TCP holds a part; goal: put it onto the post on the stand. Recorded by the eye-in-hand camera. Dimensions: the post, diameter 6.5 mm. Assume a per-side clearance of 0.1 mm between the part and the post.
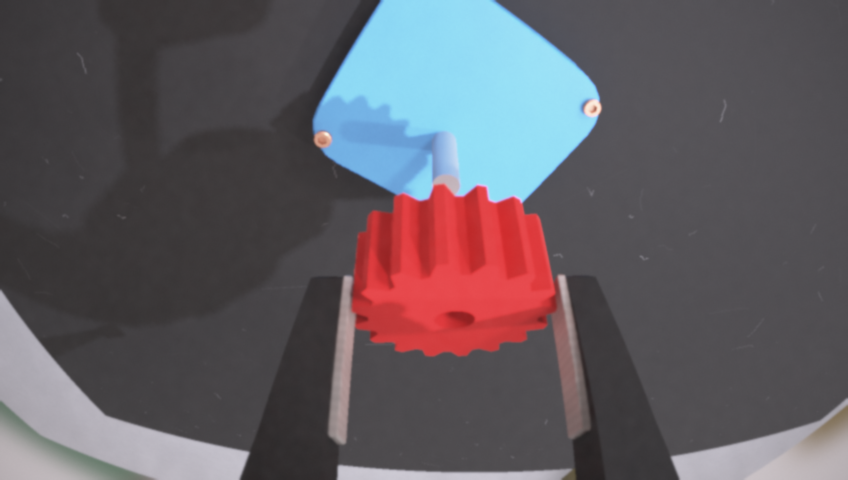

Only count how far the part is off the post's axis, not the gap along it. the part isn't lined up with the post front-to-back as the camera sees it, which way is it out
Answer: forward, toward the camera

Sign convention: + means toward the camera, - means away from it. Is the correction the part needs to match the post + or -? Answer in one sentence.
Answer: The correction is -.

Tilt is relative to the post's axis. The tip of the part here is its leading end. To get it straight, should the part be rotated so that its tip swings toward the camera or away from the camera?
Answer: Away from the camera
